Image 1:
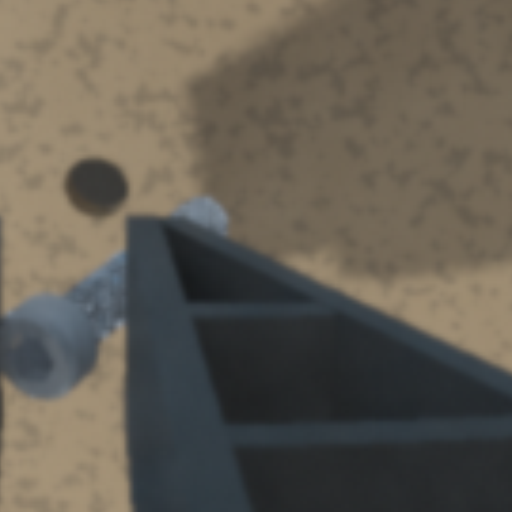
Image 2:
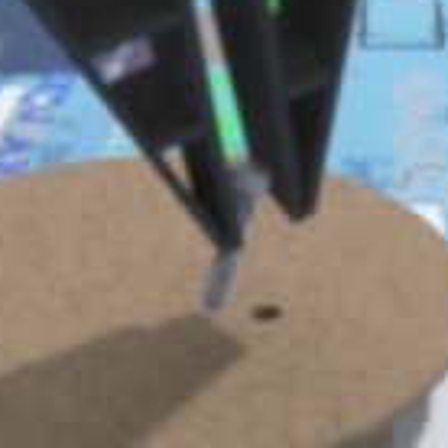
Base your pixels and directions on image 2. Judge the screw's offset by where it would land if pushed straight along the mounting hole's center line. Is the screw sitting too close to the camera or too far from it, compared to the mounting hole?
Too close
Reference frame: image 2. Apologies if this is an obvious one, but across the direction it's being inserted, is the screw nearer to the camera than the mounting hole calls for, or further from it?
nearer
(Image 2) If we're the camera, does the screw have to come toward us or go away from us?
away from us
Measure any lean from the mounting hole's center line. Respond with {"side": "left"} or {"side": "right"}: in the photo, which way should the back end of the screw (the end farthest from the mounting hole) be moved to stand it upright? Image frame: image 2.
{"side": "left"}
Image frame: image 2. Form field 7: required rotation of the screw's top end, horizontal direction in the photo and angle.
Left, 17.6°
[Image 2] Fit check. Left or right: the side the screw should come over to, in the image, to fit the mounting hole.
Right
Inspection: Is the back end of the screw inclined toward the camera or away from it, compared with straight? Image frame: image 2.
The back end is inclined 6.9° away from the camera.
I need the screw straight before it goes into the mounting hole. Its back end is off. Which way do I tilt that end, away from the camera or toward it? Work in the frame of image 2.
Toward the camera.
